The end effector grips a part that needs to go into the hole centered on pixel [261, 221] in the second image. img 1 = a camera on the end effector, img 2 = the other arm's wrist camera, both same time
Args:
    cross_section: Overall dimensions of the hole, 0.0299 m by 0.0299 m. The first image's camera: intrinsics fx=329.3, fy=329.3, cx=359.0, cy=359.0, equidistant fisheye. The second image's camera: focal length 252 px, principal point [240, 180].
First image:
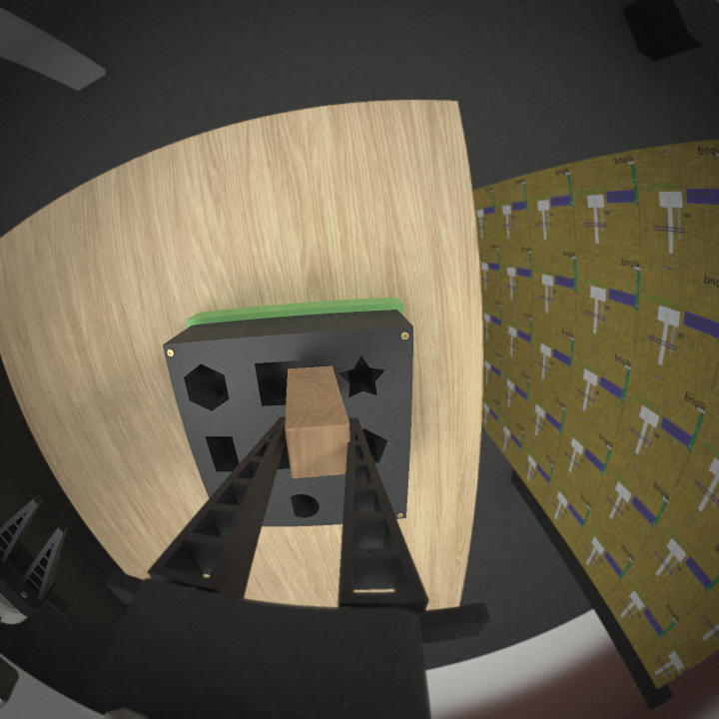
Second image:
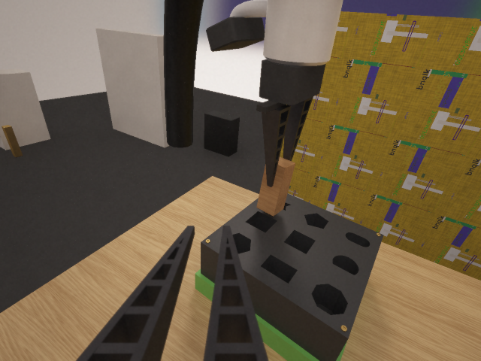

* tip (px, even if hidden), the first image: [311, 387]
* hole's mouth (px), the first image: [280, 384]
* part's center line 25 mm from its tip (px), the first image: [313, 406]
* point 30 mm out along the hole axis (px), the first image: [273, 406]
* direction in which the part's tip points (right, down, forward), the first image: [-0.18, -0.34, 0.92]
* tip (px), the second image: [269, 208]
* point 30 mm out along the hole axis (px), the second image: [264, 202]
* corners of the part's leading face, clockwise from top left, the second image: [257, 207], [267, 201], [282, 209], [273, 216]
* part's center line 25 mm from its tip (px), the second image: [273, 192]
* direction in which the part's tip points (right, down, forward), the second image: [-0.15, 0.89, 0.43]
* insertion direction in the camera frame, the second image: [-0.09, 0.86, 0.51]
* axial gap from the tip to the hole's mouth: 8.8 mm
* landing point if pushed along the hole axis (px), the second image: [269, 214]
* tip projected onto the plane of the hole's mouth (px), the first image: [312, 381]

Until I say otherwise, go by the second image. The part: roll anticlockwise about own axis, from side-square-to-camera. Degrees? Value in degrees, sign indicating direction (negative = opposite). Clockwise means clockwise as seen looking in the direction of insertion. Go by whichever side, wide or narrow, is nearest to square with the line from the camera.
-25

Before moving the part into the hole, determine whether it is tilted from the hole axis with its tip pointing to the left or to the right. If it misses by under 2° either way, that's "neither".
left

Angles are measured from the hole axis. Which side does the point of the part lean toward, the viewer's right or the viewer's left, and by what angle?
The viewer's left, 3°

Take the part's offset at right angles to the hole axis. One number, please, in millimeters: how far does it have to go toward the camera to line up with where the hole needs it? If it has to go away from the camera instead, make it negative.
+18.2 mm

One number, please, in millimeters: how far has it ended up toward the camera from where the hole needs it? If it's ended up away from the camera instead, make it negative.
-18.2 mm

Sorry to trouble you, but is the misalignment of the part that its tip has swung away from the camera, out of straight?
No

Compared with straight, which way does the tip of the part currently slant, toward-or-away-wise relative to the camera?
Toward the camera

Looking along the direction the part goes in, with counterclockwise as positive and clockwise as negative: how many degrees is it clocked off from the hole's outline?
-2°

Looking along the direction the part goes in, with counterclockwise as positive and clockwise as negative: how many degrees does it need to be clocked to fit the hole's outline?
2°

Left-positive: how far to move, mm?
7.9 mm
